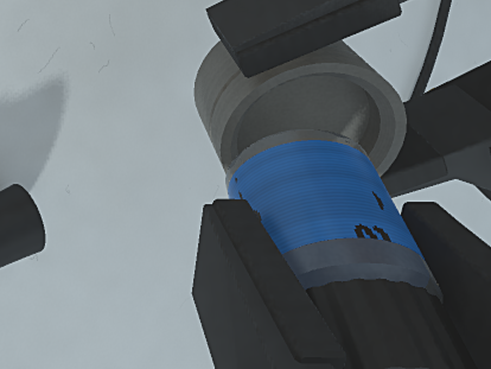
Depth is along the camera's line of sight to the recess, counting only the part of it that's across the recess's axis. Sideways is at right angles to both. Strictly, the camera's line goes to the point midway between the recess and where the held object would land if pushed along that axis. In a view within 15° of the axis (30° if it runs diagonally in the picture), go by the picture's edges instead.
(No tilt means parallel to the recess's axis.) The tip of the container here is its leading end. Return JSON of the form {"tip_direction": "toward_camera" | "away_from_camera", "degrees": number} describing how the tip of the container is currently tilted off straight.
{"tip_direction": "toward_camera", "degrees": 7}
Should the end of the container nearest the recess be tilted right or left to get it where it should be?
left
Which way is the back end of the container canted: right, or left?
It's canted left.
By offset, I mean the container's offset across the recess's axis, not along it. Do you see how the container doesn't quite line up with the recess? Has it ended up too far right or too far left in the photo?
It's ended up too far left.
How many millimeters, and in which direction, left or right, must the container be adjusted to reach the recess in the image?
6 mm, right
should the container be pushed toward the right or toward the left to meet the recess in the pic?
toward the right
